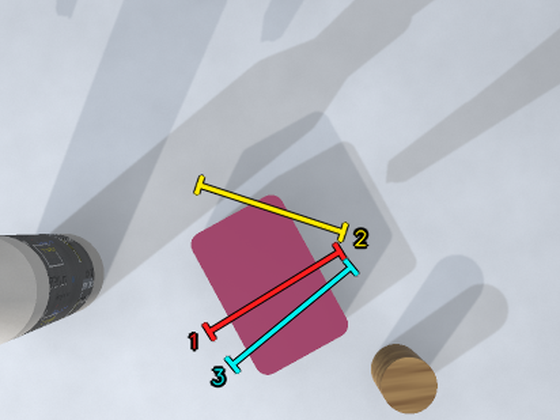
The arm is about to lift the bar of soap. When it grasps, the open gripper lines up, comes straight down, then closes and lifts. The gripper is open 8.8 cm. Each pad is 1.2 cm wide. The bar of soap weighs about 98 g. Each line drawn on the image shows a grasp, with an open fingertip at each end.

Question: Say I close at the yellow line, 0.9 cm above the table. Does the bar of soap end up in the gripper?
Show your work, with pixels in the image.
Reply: Open fingertips: (199, 185) and (343, 232)
Way in: clear.
The fingers overlap it by 1.6 cm from their tips.
They meet a corner or a slope.
That's too steep for friction to hold.
Answer: No
